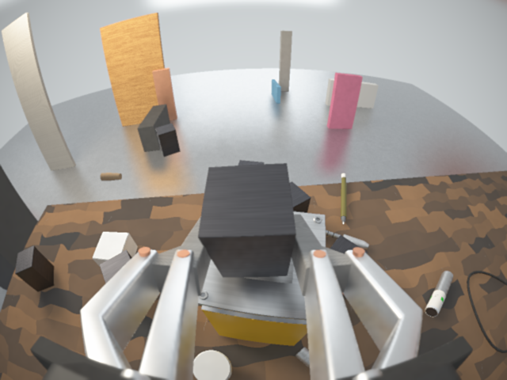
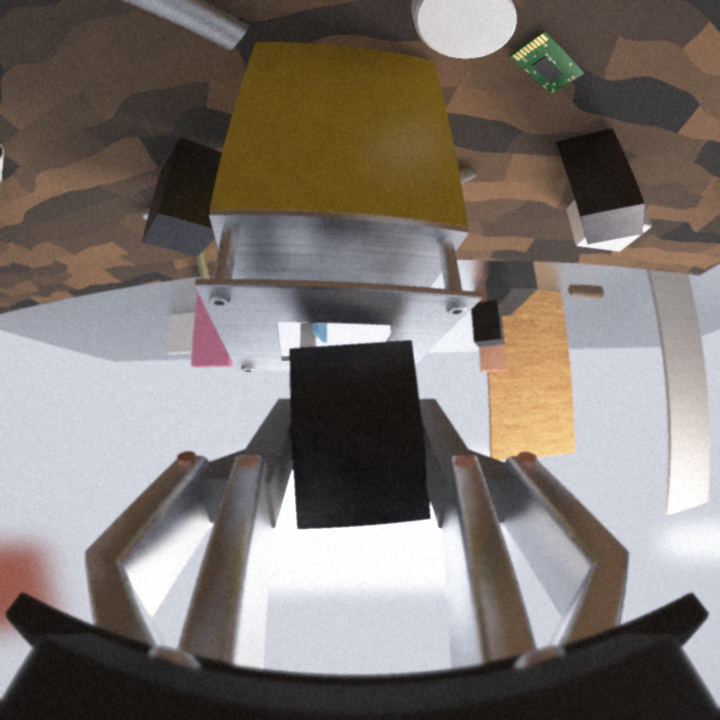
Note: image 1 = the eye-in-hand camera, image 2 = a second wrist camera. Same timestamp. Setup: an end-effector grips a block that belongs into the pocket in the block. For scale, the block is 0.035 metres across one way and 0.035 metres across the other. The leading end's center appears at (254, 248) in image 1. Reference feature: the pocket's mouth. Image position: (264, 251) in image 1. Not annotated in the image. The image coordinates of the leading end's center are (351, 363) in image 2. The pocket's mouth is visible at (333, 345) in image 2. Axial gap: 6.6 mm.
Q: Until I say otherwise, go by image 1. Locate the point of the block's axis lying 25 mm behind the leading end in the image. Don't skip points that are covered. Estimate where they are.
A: (251, 227)

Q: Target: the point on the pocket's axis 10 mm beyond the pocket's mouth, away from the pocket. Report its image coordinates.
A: (265, 244)

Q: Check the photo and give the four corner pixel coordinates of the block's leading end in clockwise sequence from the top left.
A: (226, 223), (282, 221), (287, 276), (223, 277)

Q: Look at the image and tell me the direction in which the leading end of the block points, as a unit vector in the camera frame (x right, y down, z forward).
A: [0.07, 0.62, 0.78]

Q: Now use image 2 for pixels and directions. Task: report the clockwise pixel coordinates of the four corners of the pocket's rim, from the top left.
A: (276, 322), (399, 325), (374, 362), (281, 361)

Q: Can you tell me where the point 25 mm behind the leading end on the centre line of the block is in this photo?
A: (357, 439)

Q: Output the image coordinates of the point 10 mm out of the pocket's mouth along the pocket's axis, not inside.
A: (333, 374)

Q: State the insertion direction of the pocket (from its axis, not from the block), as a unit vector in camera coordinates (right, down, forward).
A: [-0.04, -0.95, 0.31]

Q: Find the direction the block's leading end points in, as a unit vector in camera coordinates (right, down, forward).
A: [-0.08, -0.94, 0.32]

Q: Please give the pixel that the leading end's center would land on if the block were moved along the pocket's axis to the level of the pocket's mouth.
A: (350, 344)

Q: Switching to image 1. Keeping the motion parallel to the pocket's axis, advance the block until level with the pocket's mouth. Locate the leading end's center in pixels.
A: (254, 253)

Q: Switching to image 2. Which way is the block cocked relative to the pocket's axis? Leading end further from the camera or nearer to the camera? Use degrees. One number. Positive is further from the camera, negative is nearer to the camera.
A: +1

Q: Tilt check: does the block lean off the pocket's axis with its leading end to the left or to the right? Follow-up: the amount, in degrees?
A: left, 2°

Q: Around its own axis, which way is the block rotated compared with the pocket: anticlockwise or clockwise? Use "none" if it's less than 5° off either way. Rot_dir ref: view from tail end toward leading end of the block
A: anticlockwise

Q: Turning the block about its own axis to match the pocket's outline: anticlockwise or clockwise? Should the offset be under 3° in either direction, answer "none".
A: clockwise

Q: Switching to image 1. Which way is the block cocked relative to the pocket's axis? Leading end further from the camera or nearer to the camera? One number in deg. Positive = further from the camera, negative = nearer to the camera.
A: +1
